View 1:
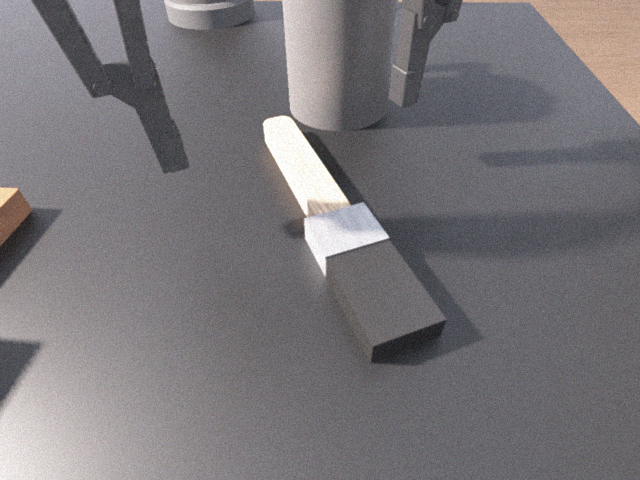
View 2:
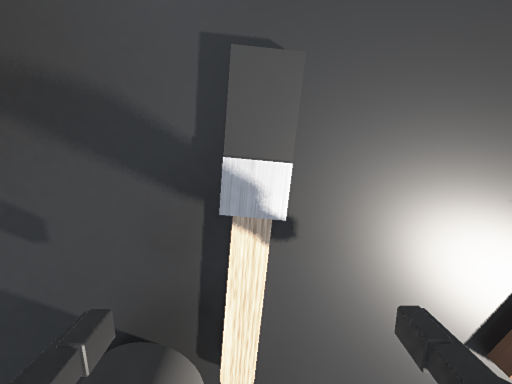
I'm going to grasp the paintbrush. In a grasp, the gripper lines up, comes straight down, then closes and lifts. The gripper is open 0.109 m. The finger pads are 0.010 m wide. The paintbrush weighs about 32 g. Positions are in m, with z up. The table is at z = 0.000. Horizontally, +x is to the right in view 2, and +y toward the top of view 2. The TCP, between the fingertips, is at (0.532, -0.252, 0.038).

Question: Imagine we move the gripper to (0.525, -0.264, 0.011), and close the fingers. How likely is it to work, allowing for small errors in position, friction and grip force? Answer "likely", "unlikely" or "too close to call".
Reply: too close to call
